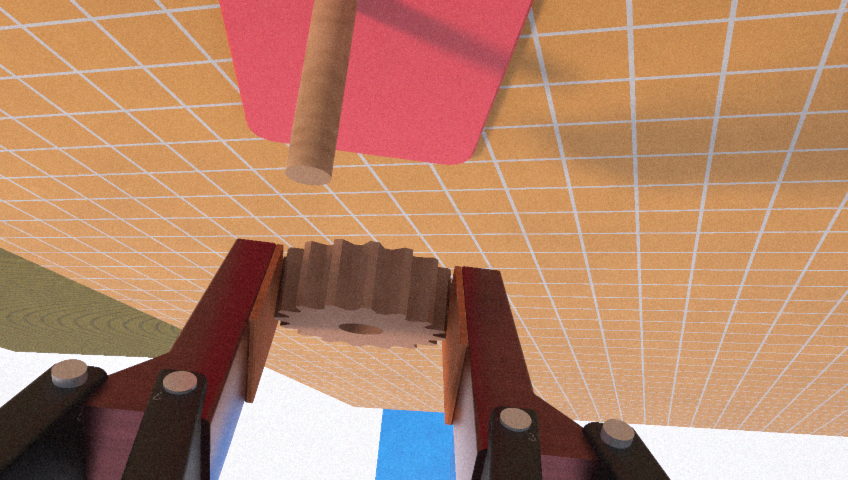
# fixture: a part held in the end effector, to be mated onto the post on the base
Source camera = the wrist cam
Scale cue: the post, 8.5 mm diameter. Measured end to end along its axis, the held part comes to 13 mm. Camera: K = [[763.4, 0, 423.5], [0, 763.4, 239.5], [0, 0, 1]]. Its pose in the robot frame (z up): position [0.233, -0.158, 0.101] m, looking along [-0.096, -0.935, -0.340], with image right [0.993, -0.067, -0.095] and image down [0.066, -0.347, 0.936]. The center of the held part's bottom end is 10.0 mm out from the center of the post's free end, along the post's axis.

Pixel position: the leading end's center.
(368, 268)
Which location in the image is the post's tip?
(308, 175)
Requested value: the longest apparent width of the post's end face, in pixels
47
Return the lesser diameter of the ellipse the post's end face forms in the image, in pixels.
19
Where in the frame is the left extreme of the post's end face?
(284, 172)
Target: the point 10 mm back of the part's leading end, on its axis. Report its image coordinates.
(362, 316)
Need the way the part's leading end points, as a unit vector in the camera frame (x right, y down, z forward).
[0.09, -0.94, 0.34]
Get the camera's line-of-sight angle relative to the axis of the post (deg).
67
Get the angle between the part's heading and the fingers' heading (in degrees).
43
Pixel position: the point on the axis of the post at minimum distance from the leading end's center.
(299, 226)
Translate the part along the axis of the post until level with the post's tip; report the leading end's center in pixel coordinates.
(374, 223)
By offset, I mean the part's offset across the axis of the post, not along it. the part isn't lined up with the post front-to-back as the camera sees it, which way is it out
back, away from the camera
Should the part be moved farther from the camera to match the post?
No
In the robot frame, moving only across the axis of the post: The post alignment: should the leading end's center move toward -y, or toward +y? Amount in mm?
22.3 mm +y
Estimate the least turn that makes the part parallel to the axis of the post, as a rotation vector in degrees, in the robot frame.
[0, 0, 0]
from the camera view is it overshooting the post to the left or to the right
to the right
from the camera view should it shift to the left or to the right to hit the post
to the left
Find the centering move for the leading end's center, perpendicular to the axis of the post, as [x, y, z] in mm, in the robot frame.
[-9.3, 22.3, 0.0]
